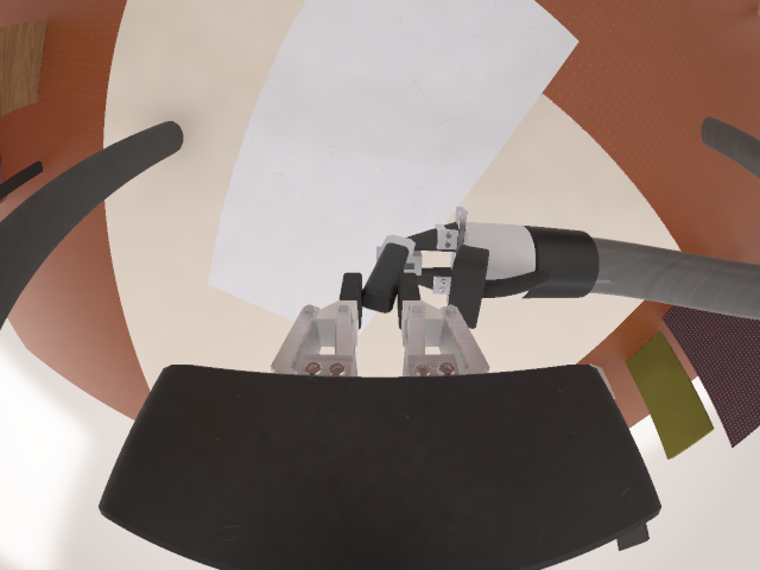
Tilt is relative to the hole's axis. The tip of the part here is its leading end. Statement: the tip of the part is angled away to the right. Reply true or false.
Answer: true
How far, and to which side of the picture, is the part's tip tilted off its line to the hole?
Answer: 11° to the right
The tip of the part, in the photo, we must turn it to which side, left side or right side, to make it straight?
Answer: left
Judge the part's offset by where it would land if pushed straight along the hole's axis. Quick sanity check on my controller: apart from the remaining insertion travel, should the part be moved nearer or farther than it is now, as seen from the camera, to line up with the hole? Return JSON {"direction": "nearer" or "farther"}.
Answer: {"direction": "farther"}
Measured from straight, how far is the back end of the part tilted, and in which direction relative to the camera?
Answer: 2°, toward the camera
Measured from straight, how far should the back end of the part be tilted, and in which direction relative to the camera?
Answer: 2°, away from the camera
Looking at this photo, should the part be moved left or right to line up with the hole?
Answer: It should be moved left.
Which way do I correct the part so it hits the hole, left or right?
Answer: left
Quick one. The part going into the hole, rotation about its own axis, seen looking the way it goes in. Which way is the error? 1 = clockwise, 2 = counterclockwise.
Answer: 1
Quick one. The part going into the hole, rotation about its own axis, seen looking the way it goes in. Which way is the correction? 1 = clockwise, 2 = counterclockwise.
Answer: 2
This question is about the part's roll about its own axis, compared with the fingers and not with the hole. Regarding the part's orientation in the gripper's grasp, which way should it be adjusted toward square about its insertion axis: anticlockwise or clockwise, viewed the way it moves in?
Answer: Anticlockwise
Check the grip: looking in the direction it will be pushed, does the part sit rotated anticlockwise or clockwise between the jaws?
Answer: It sits rotated clockwise between the jaws.
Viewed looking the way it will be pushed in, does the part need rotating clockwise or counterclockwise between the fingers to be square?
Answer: counterclockwise
